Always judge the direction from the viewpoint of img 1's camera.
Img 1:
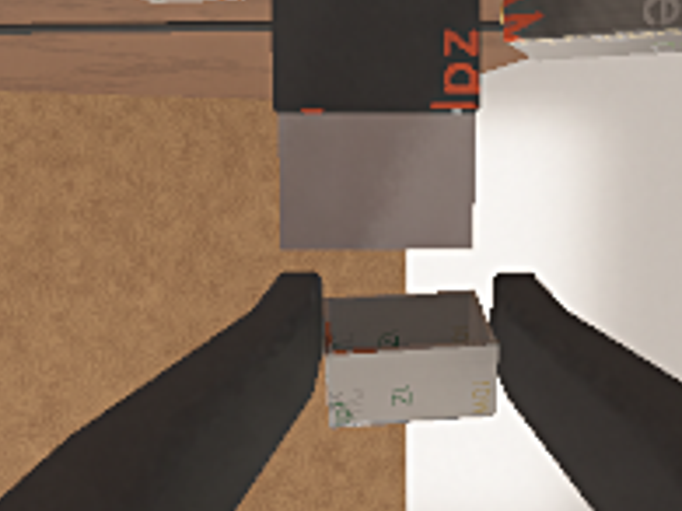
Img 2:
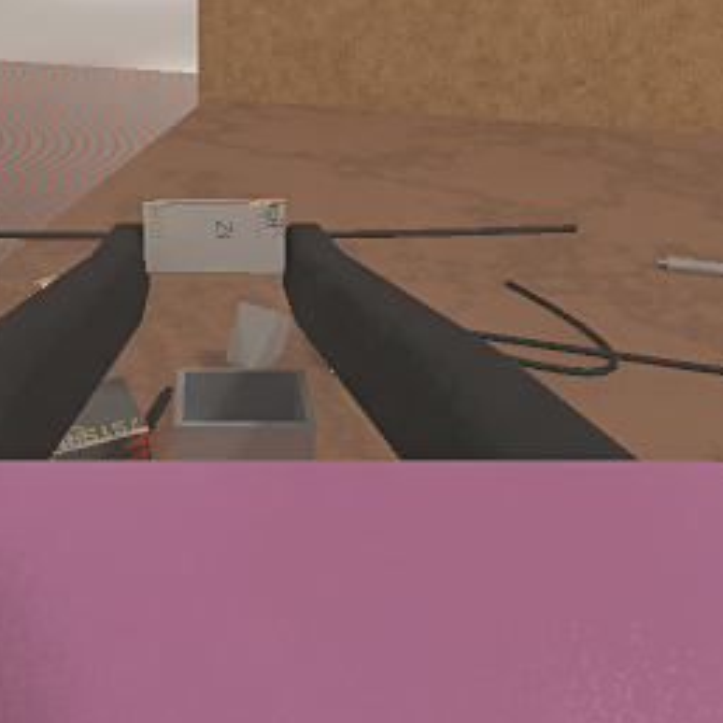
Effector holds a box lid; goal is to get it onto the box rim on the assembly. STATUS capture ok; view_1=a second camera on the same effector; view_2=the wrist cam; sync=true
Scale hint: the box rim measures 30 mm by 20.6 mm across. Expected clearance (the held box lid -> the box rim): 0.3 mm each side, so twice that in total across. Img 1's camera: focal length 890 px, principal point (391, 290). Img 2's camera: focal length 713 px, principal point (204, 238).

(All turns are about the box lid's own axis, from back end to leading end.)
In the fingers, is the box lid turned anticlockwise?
yes

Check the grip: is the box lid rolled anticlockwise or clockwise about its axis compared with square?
anticlockwise
